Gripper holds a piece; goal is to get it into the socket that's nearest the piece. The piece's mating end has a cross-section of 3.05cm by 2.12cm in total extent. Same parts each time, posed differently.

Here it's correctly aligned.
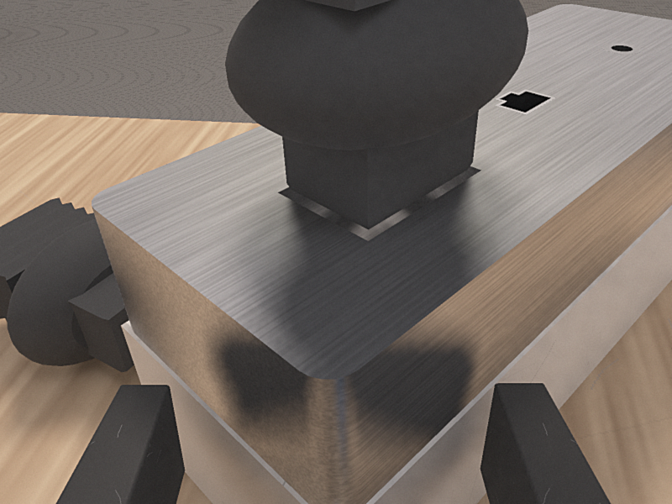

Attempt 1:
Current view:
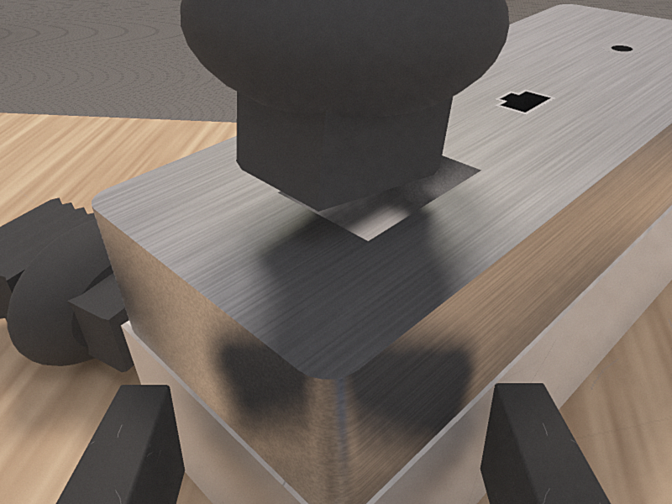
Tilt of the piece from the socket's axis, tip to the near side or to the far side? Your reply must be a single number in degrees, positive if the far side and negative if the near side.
-7

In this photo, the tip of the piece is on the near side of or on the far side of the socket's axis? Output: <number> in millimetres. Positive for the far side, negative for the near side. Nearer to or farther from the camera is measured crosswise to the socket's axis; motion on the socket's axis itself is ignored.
-7.7

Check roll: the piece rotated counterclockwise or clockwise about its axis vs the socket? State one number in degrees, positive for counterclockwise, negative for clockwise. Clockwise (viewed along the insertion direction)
-1

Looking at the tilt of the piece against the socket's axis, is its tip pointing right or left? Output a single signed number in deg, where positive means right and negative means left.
-7

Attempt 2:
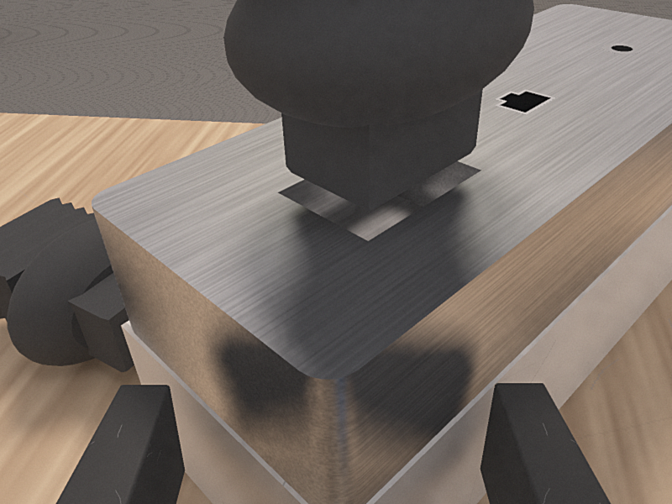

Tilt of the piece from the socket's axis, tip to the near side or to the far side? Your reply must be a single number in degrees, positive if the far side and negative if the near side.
0

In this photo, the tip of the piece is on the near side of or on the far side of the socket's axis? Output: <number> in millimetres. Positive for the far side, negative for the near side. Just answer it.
-0.2

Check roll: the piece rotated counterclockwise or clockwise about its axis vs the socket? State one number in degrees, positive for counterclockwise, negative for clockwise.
0

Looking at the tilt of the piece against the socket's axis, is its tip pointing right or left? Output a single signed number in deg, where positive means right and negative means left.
0

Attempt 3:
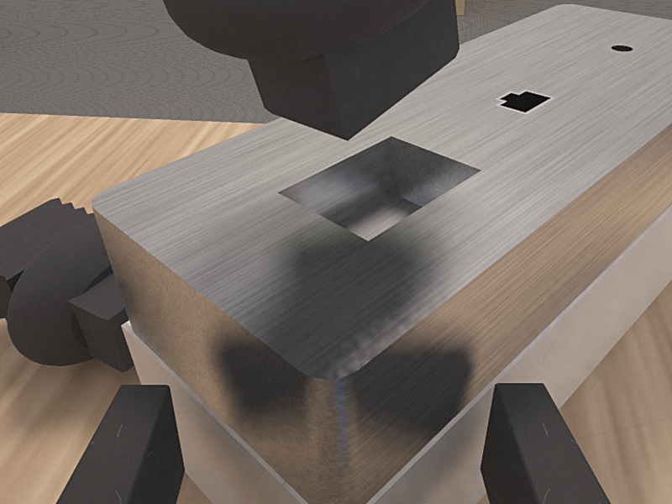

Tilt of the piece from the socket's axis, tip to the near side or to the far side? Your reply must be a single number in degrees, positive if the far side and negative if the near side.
8

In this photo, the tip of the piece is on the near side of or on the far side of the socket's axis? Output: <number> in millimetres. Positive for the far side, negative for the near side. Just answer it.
3.7

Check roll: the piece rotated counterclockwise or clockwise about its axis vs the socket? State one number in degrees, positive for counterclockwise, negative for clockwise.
0

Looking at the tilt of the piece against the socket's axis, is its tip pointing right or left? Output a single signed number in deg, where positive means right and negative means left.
11

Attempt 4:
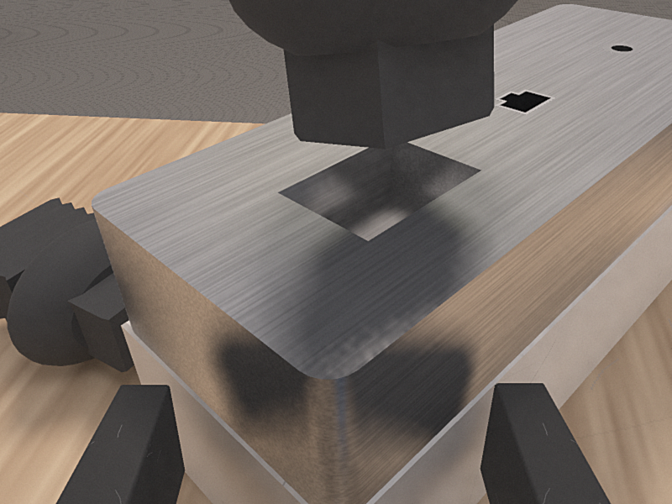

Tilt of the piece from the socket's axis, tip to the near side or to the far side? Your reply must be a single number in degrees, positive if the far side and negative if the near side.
-15

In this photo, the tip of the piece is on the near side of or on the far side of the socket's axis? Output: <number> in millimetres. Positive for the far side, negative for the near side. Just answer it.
-2.3

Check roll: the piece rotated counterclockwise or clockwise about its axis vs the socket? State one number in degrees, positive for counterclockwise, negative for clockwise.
1

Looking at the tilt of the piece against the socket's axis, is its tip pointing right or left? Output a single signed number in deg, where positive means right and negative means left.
5

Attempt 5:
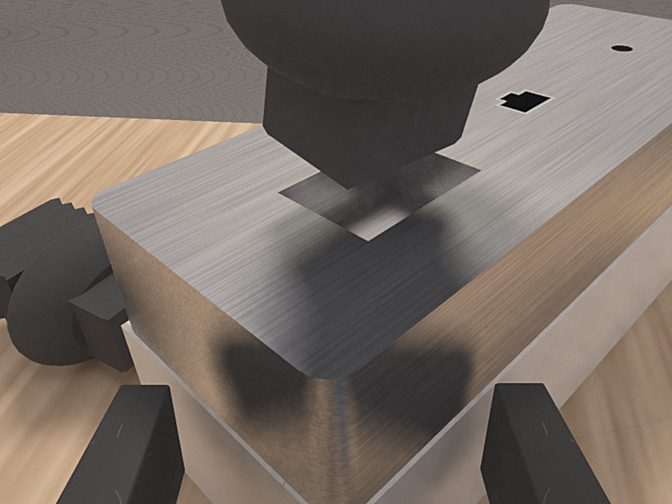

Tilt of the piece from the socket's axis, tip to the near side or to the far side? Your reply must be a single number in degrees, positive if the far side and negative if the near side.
3

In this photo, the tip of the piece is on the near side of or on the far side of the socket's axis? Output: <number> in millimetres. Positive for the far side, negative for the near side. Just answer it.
-3.3

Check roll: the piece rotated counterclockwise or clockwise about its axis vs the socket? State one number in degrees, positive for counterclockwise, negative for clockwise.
0

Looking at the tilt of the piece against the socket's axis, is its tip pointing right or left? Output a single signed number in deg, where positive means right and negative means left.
-11

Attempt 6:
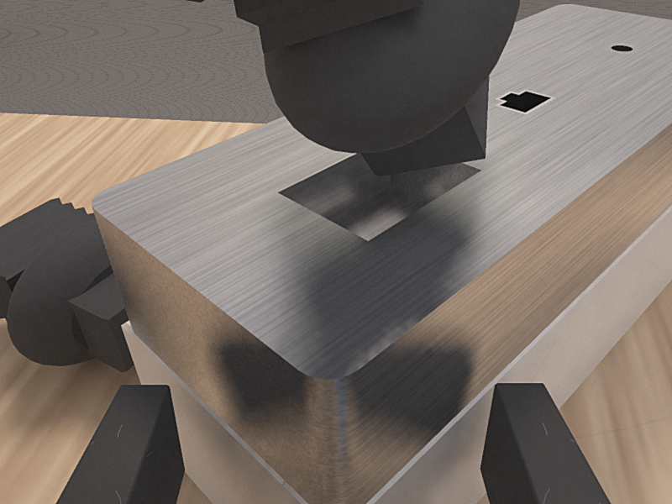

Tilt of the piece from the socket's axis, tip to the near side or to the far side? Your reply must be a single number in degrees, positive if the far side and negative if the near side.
23

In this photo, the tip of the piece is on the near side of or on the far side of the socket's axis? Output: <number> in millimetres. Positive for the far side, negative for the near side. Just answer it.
10.0

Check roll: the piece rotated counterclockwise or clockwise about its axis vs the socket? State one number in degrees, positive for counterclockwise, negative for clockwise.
30

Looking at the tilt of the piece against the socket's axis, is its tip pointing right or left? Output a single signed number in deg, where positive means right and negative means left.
22

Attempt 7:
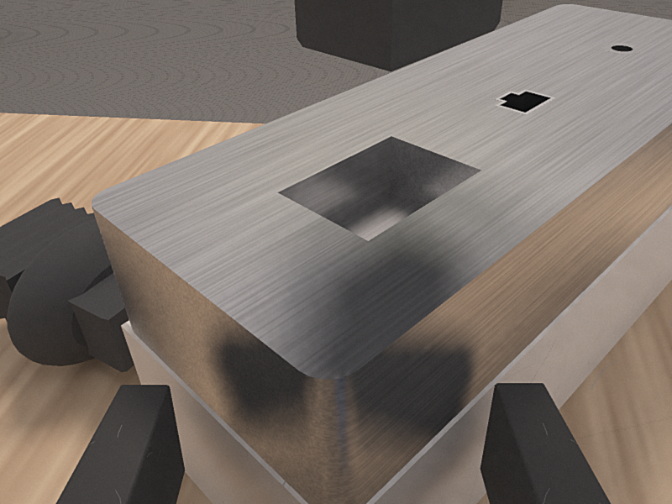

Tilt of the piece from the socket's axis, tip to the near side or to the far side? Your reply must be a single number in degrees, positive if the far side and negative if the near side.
-1

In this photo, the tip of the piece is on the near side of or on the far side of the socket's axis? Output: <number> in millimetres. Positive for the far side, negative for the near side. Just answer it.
5.9

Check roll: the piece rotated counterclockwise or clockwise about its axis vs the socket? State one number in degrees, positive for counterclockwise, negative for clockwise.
1

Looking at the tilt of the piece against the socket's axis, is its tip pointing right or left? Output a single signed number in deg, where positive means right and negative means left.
-1
